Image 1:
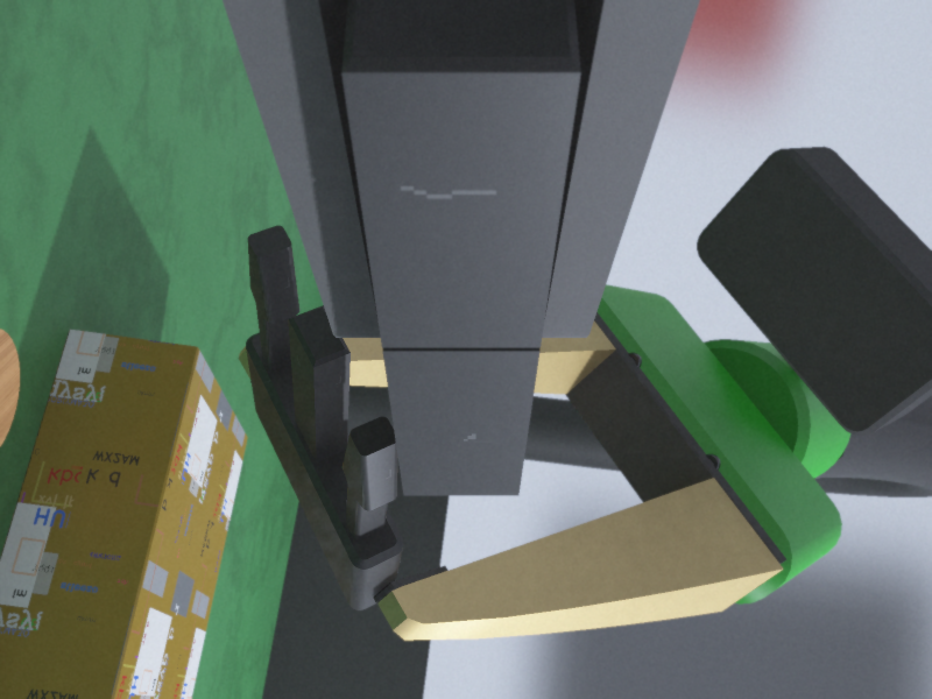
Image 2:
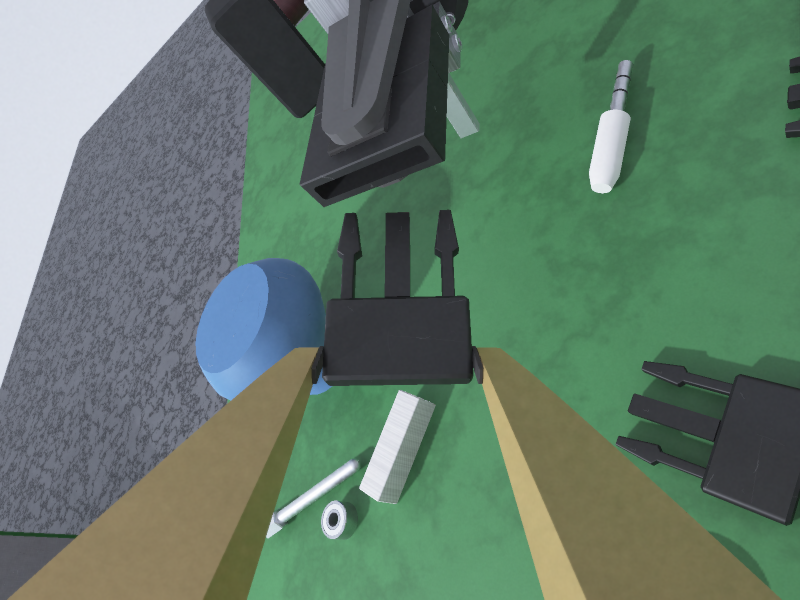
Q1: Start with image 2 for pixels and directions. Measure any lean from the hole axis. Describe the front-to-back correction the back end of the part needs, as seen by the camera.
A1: Leaning toward the camera
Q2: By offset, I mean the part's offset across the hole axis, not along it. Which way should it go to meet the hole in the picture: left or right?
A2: Left
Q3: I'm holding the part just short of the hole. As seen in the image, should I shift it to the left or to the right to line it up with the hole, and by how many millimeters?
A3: To the left, 9.7 mm
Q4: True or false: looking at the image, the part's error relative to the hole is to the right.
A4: True
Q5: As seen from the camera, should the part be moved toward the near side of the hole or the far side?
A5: near
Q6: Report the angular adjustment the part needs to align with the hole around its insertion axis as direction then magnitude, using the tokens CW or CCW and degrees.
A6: CCW 29
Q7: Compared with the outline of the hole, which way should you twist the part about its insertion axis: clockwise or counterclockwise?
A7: Twist it counterclockwise.
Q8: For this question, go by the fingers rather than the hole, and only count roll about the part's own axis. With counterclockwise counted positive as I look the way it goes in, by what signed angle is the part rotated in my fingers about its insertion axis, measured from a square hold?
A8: 3°
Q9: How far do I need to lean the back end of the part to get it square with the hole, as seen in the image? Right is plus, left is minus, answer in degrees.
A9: -4°
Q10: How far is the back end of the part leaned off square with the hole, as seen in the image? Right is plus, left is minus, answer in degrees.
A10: 4°
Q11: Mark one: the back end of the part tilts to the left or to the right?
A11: right
